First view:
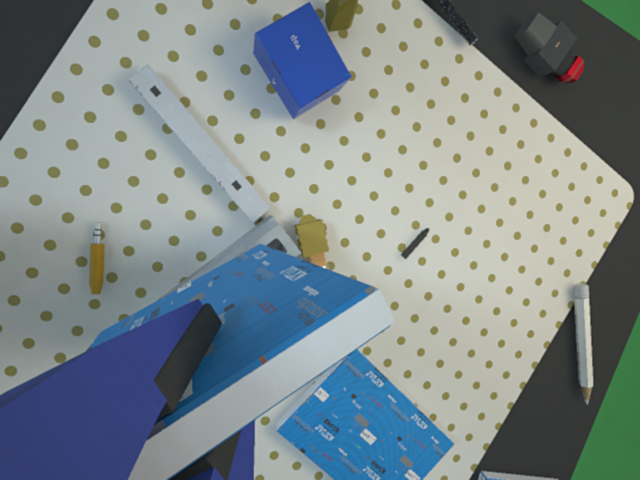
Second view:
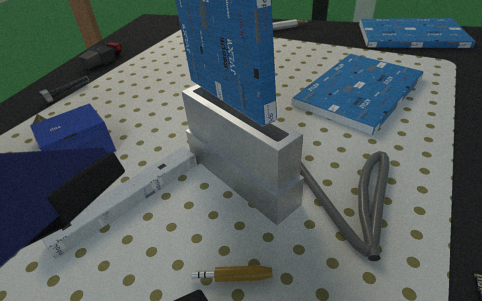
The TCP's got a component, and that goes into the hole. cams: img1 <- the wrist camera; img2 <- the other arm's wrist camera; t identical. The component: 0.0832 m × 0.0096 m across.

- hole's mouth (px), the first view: [220, 292]
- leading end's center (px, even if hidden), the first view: [190, 293]
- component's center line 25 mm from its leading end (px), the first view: [190, 304]
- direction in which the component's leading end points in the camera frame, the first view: [-0.33, -0.06, 0.94]
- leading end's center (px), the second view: [227, 98]
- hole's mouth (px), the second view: [235, 110]
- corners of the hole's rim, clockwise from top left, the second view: [191, 91], [203, 85], [290, 134], [277, 142]
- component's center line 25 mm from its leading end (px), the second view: [221, 55]
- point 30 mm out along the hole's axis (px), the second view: [231, 67]
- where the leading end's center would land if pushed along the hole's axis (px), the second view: [229, 122]
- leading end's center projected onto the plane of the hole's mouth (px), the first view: [194, 285]
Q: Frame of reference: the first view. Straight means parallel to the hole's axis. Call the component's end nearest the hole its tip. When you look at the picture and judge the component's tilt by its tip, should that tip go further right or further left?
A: The tip should go further right.
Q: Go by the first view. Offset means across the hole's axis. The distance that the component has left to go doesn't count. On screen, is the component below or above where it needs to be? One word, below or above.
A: above
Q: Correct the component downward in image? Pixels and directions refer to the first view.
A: Yes
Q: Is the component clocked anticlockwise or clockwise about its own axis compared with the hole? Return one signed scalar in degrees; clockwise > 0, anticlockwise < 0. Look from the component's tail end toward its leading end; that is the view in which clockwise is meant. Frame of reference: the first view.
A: 9.5
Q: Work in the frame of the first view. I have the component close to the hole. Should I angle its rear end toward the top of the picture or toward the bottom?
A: Bottom
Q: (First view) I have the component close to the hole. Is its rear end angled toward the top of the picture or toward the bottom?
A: Top
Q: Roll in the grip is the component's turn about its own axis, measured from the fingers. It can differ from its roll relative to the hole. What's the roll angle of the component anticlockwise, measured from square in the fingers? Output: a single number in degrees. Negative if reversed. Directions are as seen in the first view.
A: -1.5
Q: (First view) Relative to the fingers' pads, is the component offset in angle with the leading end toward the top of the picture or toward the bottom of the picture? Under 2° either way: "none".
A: none
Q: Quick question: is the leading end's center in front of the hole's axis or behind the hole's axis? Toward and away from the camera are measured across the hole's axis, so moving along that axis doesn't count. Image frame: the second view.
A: in front
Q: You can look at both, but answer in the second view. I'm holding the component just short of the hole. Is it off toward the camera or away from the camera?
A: It's off toward the camera.
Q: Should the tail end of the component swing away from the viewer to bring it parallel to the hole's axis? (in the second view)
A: no
